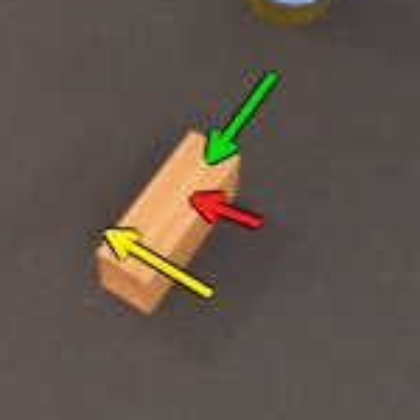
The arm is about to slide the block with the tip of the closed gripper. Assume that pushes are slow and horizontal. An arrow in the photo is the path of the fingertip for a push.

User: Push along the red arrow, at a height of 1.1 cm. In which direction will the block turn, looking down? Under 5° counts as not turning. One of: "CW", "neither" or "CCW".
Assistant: CCW
